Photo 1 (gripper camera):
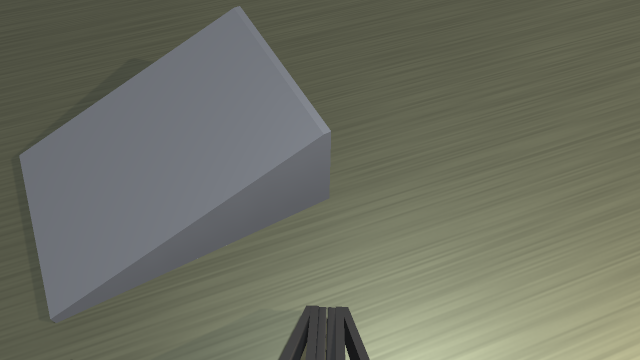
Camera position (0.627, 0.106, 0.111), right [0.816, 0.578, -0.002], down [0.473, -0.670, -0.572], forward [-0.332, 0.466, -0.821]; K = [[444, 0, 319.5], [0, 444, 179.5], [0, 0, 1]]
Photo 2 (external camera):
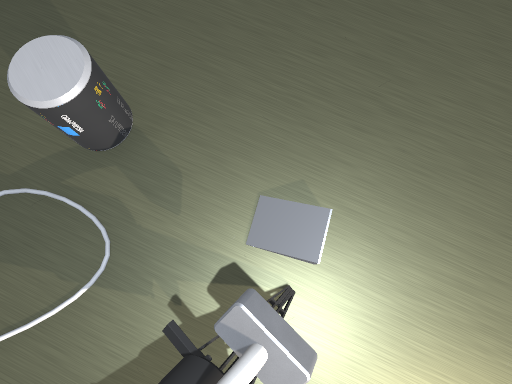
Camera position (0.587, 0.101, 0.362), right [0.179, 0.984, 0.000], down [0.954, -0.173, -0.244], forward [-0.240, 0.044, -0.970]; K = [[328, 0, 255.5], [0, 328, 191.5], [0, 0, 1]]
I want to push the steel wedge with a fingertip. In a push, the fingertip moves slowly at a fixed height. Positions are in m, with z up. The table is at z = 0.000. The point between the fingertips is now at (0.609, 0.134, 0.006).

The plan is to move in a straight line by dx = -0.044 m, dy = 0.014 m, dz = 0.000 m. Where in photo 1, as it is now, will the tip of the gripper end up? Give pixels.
(227, 186)

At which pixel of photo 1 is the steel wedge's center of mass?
(197, 144)

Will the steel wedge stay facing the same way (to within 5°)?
Yes.

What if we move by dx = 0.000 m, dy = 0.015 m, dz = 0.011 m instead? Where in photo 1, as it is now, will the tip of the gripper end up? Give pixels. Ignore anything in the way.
(363, 249)

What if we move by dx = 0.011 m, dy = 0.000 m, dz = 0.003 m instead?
(367, 340)
